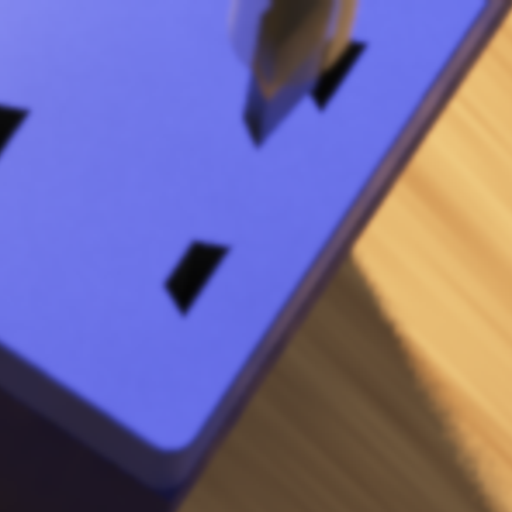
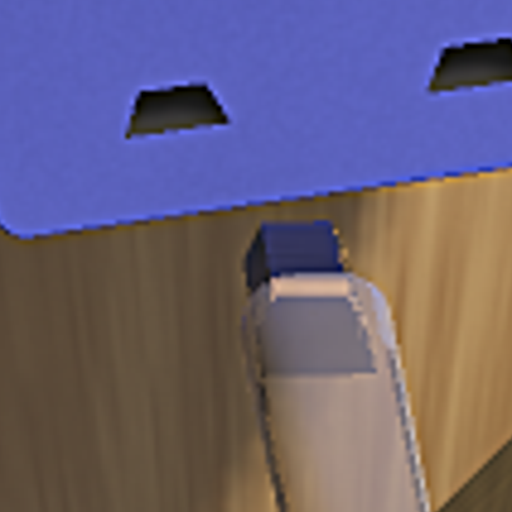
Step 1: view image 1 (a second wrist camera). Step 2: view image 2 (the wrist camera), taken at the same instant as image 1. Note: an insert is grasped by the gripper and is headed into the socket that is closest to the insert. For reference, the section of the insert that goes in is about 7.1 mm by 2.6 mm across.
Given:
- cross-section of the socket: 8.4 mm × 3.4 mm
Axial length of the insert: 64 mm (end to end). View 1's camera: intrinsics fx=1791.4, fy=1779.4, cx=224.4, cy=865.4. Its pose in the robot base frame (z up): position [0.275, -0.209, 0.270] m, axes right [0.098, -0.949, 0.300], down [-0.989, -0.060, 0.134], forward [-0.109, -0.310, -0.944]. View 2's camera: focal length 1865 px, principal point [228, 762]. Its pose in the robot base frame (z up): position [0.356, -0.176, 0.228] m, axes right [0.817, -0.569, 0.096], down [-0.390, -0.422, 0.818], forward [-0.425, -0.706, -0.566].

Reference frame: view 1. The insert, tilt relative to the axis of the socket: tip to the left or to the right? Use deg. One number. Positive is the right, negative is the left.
1
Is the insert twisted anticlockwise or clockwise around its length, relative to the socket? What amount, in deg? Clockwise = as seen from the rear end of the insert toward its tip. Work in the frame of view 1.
Clockwise, 7°
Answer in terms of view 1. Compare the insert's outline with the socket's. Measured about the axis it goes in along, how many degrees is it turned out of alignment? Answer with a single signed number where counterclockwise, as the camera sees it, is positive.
-7 degrees
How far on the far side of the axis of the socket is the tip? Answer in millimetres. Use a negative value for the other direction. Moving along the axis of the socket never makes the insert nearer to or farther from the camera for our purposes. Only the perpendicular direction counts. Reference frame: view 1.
6.2
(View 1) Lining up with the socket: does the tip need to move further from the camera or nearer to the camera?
Nearer
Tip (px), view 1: [272, 110]
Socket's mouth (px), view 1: [192, 272]
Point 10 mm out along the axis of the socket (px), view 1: [200, 233]
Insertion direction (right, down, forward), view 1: [-0.09, 0.01, 1.00]
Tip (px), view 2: [295, 239]
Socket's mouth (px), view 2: [174, 109]
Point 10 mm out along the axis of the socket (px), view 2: [181, 160]
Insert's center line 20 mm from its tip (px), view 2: [324, 375]
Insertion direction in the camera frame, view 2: [-0.07, -0.64, 0.76]
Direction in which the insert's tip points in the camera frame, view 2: [-0.06, -0.63, 0.77]
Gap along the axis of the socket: 23.4 mm
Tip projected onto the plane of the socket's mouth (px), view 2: [266, 110]
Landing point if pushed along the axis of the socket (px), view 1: [244, 218]
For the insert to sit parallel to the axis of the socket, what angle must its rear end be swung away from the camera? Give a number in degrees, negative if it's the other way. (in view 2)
1
